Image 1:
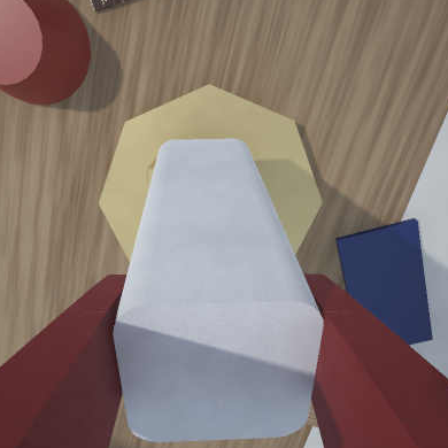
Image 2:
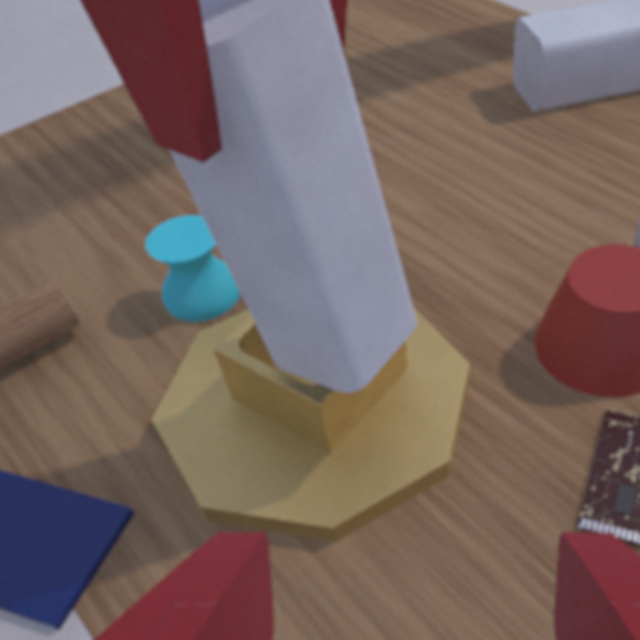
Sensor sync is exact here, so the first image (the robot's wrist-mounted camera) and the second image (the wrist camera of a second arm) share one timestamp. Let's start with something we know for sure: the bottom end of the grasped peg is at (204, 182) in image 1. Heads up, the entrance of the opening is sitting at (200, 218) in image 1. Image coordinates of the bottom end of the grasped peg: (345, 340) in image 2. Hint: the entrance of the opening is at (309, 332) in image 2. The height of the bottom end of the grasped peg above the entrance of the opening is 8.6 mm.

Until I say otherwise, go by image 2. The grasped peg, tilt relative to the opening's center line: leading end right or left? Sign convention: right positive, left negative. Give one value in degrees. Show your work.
Leading end at (345, 340)
50 mm back along its center line: (298, 219)
If it were straight, that would be at (325, 221)
The difference has a component of 25.1 px left
At about 3.36 px/mm, that's 25.1 / 3.36 = 7.5 mm
Its tail end leans asin(7.5 / 50) = 9° that way, so its leading end points right
So: +9

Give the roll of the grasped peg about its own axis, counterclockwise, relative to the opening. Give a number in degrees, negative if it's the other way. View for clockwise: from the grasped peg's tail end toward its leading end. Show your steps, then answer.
Across its leading end, its midline runs from (309, 380) to (378, 304)
Matched to the opening, that would run from (309, 380) to (378, 304)
So it's rolled about 0°
So: 0

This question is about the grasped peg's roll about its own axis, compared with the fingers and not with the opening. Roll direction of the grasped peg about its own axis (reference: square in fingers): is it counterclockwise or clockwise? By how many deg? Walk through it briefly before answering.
Across its leading end, its midline runs from (309, 380) to (378, 304)
Square in the fingers, that would run from (309, 380) to (378, 304)
So it's rolled about 0°
So: 0°

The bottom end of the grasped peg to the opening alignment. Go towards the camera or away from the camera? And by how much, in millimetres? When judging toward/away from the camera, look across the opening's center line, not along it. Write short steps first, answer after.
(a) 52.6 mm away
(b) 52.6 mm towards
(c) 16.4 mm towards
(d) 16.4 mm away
Image 2: leading end at (345, 340), opening at (309, 332)
Image 1: leading end at (204, 182), opening at (200, 218)
Let g be the gap along the axis, d the offset away from image 2's camera, and s the offset to the right in image 2
s ≈ 12.2 mm
In image 2 it looks -5.3 mm out along the axis: 0.73 g + 0.69 d - 0.02 s = -5.3
In image 1 it looks 0.1 mm across the axis (right is positive): -0.6 d - 0.8 s = 0.1
Solving: g = 8.6 mm, d = -16.4 mm
So: d

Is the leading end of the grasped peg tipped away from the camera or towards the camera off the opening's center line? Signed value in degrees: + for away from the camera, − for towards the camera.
-5

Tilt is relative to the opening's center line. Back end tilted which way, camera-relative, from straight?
Away from the camera.

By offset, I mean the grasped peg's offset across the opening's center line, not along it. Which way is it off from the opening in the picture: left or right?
Right
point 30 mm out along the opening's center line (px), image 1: (197, 239)
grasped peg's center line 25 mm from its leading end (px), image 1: (206, 205)
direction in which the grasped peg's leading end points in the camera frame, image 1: [-0.04, -0.46, 0.88]
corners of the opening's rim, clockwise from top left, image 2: (230, 346), (301, 281), (386, 319), (317, 390)
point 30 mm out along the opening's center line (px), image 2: (295, 269)
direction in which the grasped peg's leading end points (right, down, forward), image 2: [0.22, 0.64, 0.74]
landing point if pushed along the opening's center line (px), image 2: (348, 357)
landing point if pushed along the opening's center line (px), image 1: (204, 178)

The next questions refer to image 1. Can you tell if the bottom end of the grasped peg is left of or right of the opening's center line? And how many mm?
right, 0.1 mm
